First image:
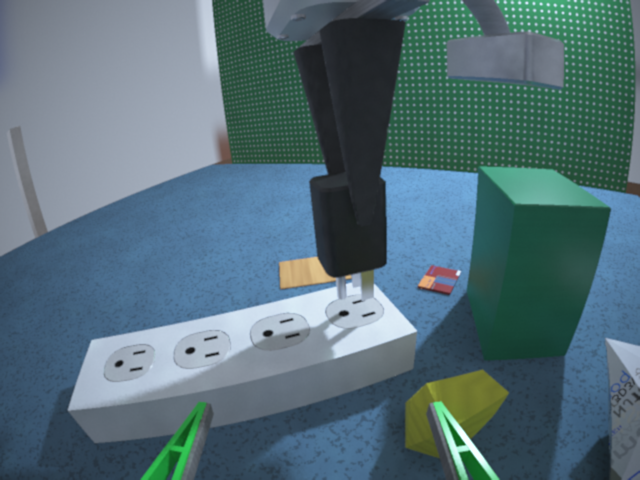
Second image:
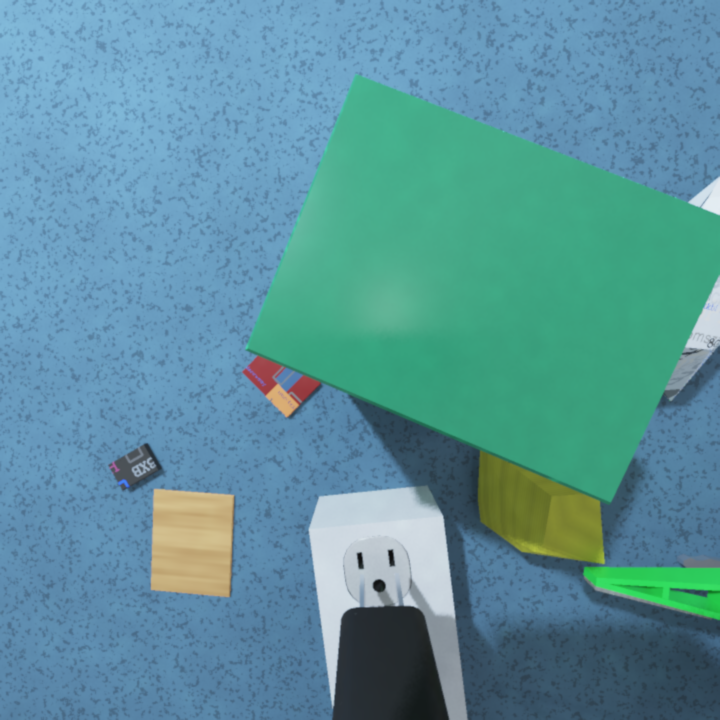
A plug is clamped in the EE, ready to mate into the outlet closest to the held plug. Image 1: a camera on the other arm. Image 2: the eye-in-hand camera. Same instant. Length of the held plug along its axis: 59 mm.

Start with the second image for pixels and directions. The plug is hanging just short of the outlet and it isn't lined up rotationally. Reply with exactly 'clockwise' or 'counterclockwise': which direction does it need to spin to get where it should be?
counterclockwise
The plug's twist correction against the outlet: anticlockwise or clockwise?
The twist correction is anticlockwise.
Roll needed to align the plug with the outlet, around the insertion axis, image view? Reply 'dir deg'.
ccw 3
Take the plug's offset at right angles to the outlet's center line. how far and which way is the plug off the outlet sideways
0.7 mm right
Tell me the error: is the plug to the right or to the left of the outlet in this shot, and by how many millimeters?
To the right, 0.7 millimeters
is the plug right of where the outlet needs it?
yes
